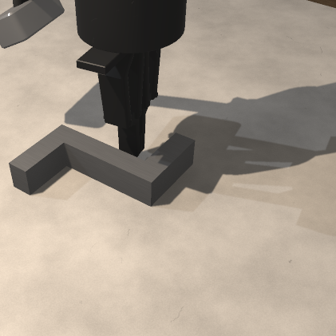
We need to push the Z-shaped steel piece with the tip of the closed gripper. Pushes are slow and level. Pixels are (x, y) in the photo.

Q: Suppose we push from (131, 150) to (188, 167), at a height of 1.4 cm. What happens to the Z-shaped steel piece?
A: It slides, and turns clockwise by about 10° (seen from above).
